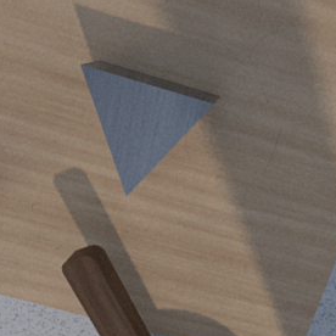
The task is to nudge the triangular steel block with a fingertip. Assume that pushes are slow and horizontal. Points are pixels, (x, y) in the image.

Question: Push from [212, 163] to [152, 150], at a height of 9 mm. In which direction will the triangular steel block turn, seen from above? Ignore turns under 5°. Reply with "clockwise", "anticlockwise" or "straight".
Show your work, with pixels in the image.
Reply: In the image, it goes mostly left.
The center of mass is at [147, 119].
The push's line passes below the center of mass.
Pushing left, below the center of mass, turns it clockwise.
Answer: clockwise
